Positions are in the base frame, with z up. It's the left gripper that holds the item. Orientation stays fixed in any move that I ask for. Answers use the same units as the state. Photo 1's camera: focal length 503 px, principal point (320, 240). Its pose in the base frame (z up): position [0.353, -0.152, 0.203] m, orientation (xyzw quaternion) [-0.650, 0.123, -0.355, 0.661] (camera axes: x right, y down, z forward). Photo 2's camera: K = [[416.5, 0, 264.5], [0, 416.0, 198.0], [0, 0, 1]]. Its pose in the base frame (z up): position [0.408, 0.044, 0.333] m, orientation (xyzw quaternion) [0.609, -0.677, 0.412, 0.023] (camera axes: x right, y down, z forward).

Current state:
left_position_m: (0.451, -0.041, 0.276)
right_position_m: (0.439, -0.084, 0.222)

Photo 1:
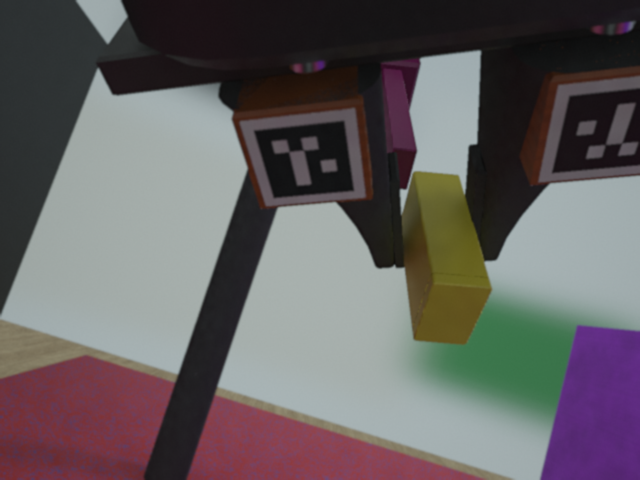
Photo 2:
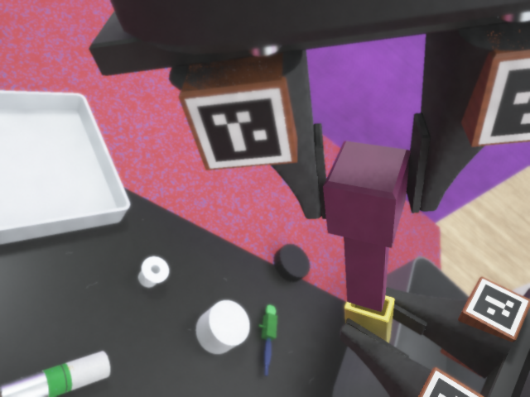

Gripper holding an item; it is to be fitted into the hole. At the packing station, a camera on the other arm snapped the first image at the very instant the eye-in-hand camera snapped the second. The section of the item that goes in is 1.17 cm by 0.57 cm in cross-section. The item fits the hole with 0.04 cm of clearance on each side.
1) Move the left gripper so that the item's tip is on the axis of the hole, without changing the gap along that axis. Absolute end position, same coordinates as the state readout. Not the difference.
(0.455, -0.044, 0.277)

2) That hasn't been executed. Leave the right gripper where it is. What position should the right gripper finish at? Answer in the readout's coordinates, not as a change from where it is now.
(0.439, -0.084, 0.222)
